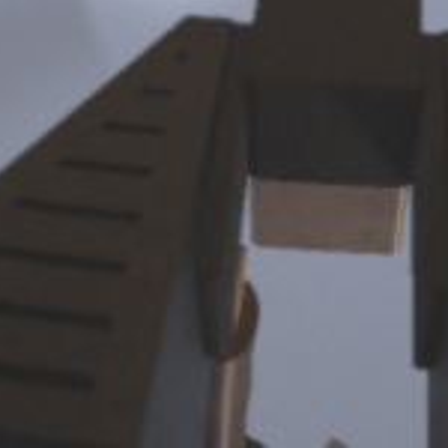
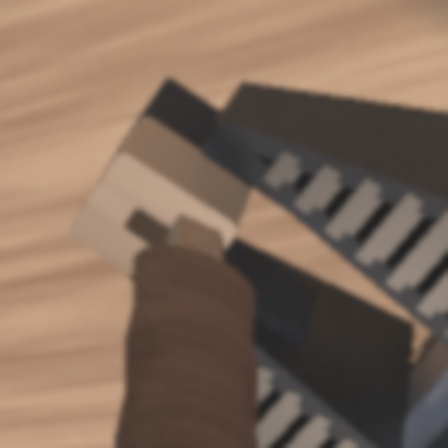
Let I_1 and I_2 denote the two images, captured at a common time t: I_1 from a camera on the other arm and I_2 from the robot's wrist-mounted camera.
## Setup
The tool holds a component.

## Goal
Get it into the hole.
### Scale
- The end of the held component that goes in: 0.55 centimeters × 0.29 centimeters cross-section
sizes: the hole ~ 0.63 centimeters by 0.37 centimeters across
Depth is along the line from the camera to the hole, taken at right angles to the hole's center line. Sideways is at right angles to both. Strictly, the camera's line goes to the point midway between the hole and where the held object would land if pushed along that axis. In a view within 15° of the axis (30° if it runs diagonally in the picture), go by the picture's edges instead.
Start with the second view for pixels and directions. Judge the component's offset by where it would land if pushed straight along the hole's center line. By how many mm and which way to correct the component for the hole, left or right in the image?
5 mm left
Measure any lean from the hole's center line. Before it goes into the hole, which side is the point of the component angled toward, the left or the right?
It's angled toward the left.
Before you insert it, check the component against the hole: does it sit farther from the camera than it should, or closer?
Closer
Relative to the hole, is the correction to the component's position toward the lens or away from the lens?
Away from the lens
